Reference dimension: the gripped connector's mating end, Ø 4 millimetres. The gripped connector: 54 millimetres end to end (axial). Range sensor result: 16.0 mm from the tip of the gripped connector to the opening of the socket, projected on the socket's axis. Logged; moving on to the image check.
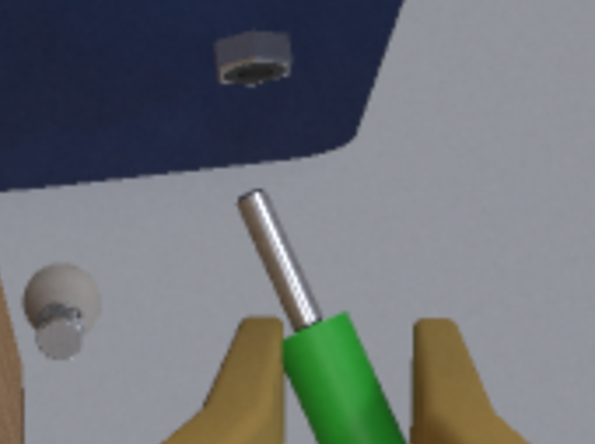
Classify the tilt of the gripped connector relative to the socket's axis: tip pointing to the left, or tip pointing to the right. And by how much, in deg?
left, 17°
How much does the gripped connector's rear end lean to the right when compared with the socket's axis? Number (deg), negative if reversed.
17
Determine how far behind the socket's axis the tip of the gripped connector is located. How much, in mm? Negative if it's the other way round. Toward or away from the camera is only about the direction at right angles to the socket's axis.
-3.8
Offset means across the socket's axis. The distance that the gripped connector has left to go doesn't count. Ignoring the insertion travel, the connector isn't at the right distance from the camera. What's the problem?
It's too close to the camera.
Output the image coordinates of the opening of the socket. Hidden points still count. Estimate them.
(255, 73)
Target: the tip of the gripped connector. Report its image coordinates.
(249, 193)
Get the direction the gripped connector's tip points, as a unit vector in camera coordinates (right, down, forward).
[-0.41, -0.91, 0.02]
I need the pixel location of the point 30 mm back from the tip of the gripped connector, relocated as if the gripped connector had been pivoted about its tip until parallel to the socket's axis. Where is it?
(282, 438)
